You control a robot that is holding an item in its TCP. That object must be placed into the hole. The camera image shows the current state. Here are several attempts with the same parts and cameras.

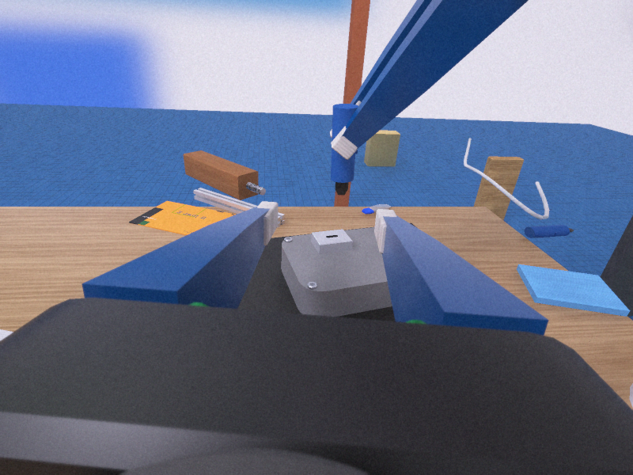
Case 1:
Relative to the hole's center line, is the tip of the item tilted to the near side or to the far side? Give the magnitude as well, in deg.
far side, 5°
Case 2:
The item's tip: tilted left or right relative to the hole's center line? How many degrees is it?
right, 2°
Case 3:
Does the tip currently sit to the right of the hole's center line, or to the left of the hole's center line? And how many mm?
right, 3.3 mm
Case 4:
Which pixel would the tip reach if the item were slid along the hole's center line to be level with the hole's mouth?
(337, 235)
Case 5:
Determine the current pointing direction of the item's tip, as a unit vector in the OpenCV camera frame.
[-0.01, 0.83, 0.56]
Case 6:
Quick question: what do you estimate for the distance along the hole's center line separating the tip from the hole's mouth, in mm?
27.6 mm

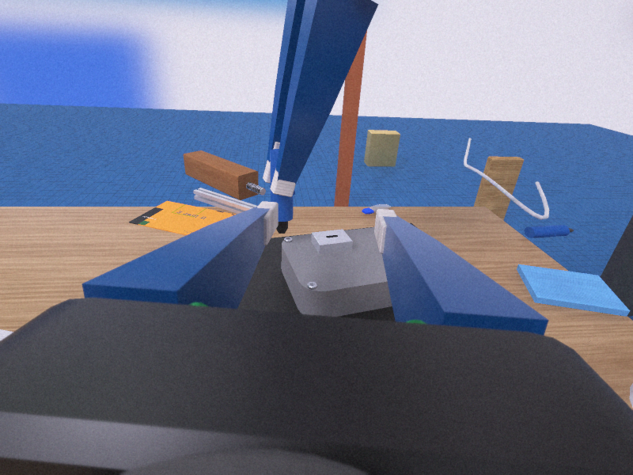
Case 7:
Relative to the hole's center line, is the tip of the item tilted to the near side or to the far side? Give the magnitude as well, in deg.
near side, 1°
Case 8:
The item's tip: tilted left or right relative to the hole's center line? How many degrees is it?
0°
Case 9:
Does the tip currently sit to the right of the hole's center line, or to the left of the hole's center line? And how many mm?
left, 31.1 mm
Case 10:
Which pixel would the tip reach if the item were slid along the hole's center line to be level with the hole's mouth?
(281, 235)
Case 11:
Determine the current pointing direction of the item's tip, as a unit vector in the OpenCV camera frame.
[-0.05, 0.88, 0.47]
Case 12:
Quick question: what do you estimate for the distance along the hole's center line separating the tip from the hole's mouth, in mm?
1.8 mm

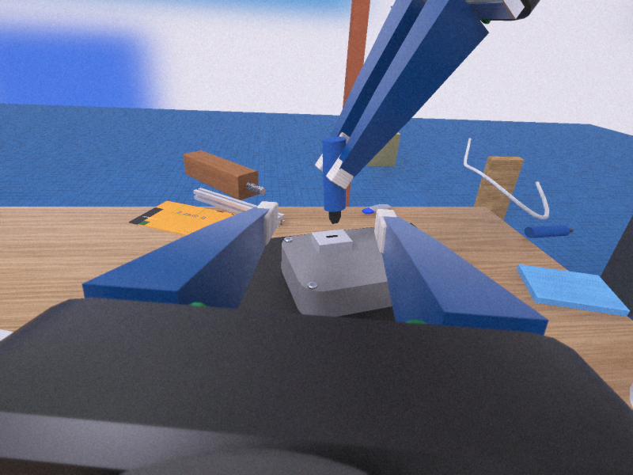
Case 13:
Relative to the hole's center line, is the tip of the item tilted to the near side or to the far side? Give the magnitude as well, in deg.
far side, 1°
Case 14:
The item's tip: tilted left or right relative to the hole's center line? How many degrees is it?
right, 5°
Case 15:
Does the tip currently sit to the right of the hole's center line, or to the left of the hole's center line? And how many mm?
right, 1.2 mm
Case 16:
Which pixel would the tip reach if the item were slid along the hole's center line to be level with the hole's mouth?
(333, 238)
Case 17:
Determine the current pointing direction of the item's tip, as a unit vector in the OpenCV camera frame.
[0.03, 0.87, 0.49]
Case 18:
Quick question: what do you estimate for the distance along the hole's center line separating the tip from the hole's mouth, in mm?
10.3 mm

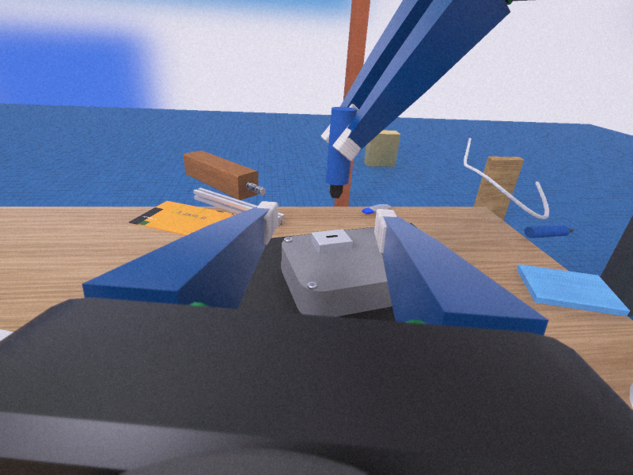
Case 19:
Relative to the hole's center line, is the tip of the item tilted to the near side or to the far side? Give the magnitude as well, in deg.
far side, 2°
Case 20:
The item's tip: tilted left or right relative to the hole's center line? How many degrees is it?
left, 1°
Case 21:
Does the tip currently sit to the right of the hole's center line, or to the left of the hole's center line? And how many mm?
right, 0.1 mm
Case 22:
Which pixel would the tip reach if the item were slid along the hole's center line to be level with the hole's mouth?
(332, 236)
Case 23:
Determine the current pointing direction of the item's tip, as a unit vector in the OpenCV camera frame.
[-0.06, 0.86, 0.50]
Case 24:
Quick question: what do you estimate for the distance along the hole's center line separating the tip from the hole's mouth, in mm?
25.7 mm

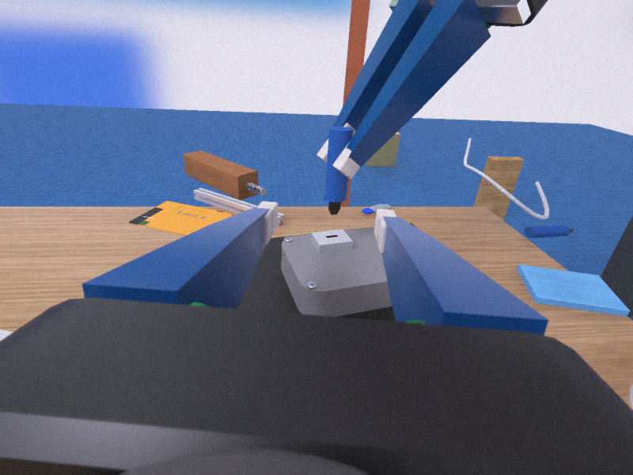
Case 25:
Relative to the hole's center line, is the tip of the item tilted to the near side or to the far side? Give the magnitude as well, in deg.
0°
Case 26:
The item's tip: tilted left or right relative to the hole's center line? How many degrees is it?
0°
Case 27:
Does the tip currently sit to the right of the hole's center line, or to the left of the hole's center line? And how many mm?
0.0 mm
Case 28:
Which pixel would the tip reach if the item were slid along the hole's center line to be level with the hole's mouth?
(331, 236)
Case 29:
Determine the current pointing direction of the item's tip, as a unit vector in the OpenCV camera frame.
[-0.06, 0.87, 0.48]
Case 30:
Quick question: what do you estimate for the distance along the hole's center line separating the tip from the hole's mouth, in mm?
15.2 mm

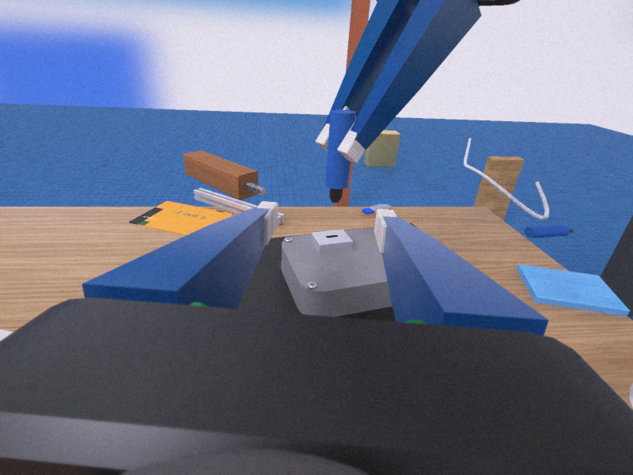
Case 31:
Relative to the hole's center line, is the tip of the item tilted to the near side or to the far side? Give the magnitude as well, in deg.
0°
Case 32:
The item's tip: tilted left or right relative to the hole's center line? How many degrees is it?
0°
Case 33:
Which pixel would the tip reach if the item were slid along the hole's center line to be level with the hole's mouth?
(331, 239)
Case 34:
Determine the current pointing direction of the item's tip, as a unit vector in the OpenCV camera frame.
[-0.06, 0.87, 0.48]
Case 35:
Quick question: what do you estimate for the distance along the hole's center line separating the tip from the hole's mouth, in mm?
24.7 mm

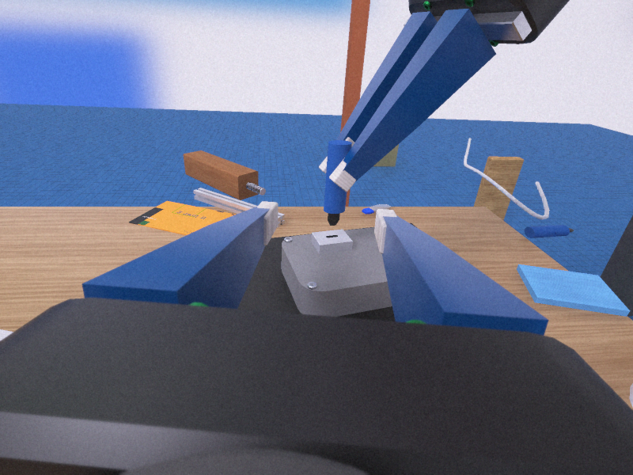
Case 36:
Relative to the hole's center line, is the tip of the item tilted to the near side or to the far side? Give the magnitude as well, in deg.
0°
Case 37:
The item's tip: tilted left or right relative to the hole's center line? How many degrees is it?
0°
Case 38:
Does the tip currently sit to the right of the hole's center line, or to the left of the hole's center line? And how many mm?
0.0 mm
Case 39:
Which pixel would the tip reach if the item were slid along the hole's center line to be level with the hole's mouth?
(332, 236)
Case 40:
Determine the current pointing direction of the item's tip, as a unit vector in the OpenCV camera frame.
[-0.06, 0.87, 0.48]
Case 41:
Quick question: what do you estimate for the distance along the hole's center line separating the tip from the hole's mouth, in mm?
7.9 mm

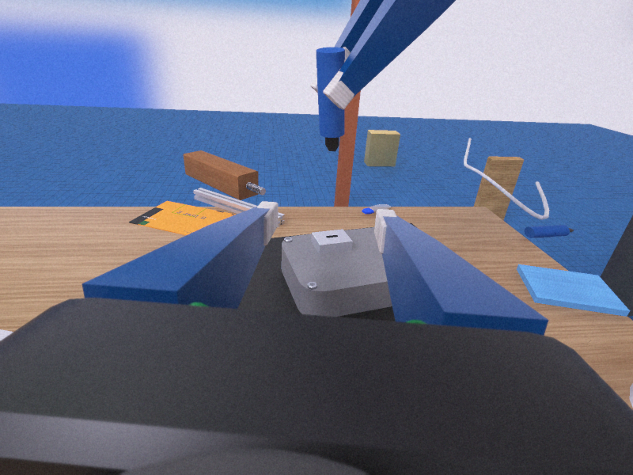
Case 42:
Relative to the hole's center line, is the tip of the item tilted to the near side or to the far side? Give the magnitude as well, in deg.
far side, 13°
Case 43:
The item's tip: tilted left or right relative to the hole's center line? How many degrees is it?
right, 5°
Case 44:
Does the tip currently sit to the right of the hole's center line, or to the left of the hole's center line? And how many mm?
left, 3.9 mm
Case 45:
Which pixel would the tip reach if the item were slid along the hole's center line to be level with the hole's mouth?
(325, 236)
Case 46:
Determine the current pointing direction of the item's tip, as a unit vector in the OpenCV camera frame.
[0.05, 0.75, 0.65]
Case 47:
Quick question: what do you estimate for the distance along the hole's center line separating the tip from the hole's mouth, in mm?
53.8 mm
